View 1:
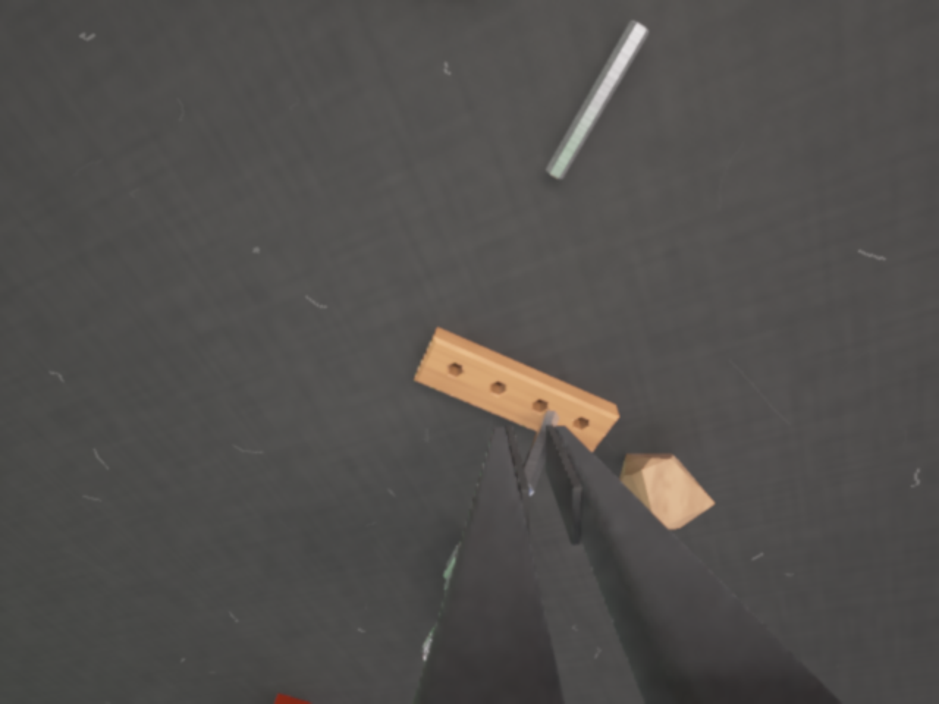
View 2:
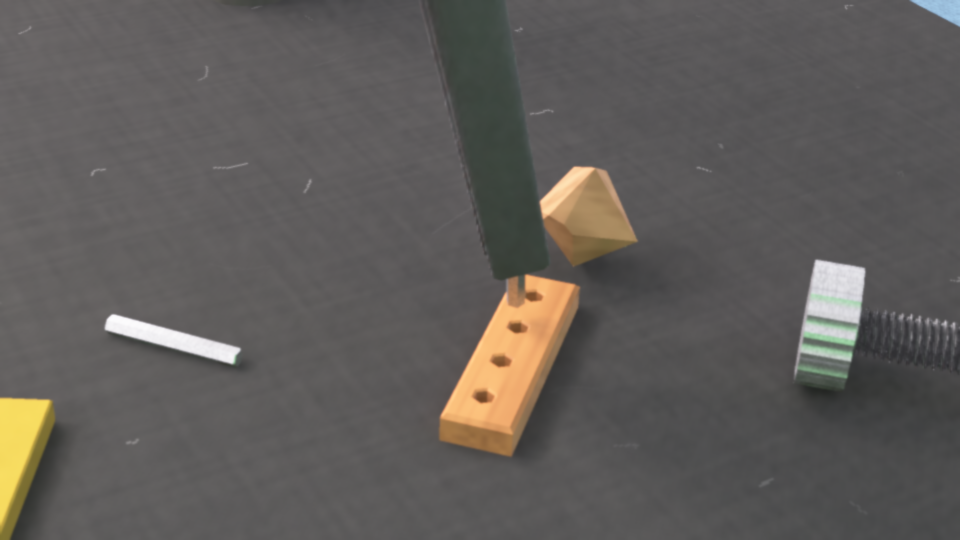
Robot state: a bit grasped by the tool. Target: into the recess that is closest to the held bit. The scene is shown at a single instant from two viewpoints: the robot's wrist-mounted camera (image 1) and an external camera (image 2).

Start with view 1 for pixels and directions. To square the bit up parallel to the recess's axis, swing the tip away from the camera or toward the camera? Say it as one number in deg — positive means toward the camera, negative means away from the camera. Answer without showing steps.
7
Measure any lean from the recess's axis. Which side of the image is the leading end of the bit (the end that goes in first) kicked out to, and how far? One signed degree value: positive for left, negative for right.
-14°
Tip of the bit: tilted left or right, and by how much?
Right by 14°
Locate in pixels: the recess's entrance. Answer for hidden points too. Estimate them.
[540, 406]
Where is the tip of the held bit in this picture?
[551, 416]
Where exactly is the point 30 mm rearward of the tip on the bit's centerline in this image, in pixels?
[534, 461]
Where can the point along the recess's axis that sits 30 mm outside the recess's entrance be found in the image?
[543, 457]
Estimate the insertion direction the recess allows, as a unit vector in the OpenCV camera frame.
[0.08, -0.48, 0.87]
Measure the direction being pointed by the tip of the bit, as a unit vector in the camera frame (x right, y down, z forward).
[0.33, -0.38, 0.86]
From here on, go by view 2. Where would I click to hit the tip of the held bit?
[515, 301]
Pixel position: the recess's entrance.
[518, 326]
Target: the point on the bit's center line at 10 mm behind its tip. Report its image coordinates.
[515, 280]
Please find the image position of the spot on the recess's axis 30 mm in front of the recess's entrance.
[524, 245]
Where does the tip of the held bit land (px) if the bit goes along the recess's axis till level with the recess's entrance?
[514, 319]
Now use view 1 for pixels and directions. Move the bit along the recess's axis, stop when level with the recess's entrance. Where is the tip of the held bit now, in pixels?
[550, 405]
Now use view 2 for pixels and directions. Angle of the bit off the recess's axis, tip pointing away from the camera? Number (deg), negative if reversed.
15
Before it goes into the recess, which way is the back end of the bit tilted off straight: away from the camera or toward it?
The back end is tilted 15° toward the camera.
